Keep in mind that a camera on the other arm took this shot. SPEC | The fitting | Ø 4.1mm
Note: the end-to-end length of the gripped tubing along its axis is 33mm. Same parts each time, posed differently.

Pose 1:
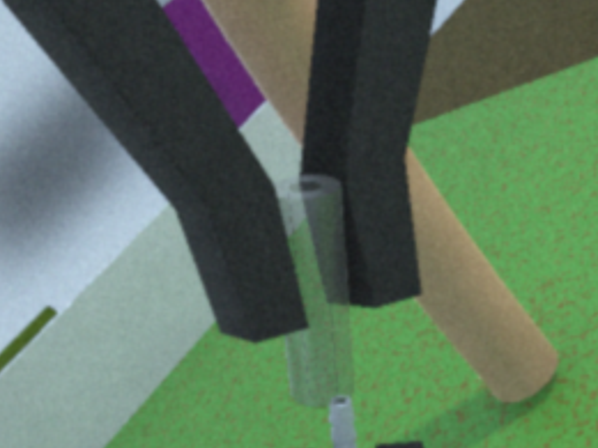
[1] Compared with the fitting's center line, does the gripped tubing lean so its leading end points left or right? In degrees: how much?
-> left, 1°
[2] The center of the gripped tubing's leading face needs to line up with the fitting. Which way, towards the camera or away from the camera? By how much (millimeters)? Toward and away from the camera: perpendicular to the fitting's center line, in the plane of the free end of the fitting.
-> away, 1.1 mm
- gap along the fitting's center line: 2.8 mm

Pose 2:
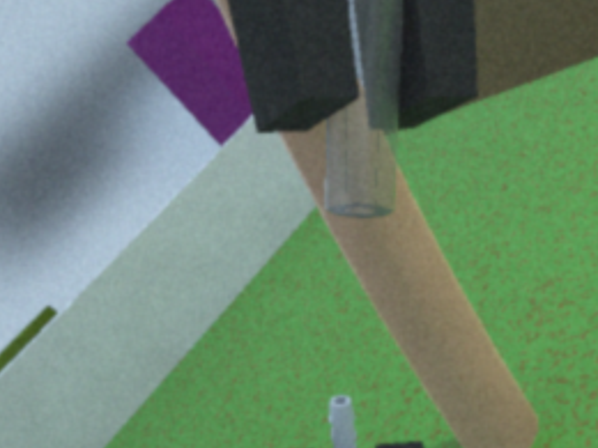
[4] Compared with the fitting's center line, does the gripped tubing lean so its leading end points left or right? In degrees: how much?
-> left, 6°
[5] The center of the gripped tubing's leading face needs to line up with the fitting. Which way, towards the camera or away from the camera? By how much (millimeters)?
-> towards, 2.1 mm
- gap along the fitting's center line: 30.1 mm

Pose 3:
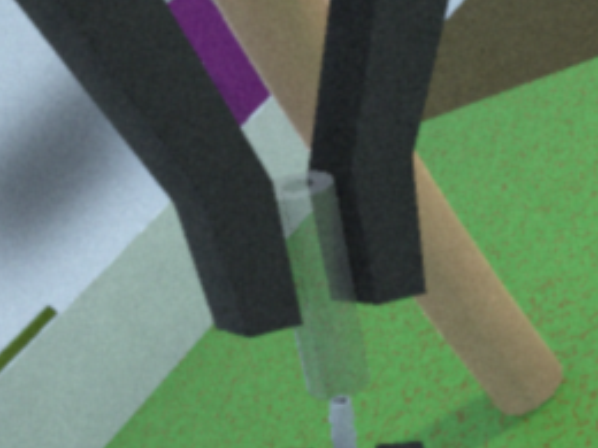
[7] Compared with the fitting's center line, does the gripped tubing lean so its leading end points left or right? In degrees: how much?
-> right, 5°
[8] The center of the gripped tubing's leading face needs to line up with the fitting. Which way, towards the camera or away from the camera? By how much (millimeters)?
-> away, 0.1 mm
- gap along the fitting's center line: 3.3 mm

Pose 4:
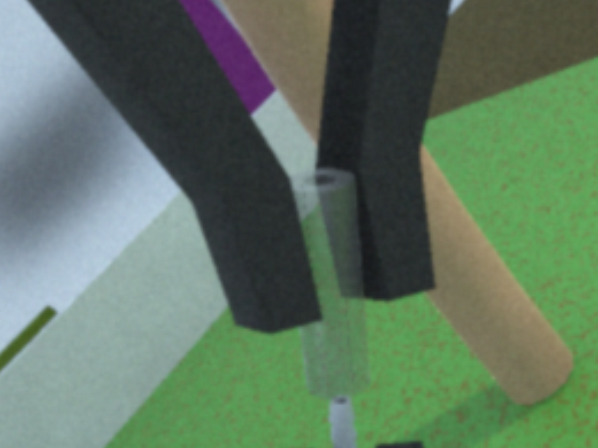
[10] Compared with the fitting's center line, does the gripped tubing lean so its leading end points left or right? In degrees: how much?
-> 0°
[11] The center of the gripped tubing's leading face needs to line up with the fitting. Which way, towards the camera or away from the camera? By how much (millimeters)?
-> 0.0 mm
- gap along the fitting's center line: 3.2 mm

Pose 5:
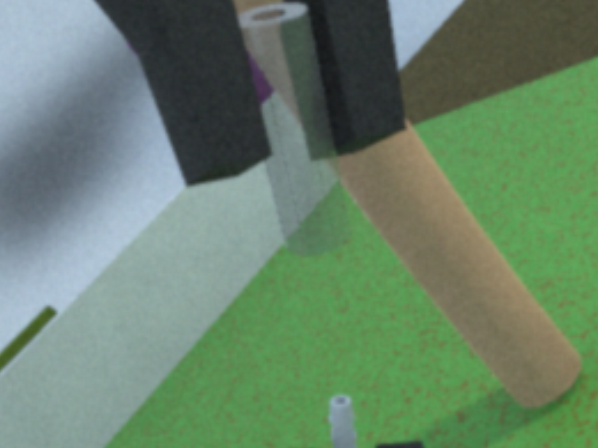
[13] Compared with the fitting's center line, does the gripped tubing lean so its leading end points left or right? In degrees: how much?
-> right, 6°
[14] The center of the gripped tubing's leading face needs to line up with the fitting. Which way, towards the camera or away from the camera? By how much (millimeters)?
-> towards, 4.2 mm
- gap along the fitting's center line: 25.4 mm

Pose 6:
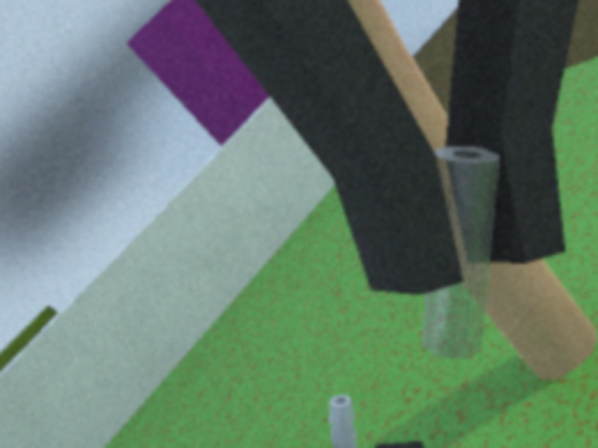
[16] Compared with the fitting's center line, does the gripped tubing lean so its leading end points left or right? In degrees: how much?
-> left, 6°
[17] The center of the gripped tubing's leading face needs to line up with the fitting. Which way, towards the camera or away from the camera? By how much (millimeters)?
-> towards, 12.5 mm
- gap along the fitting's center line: 1.4 mm
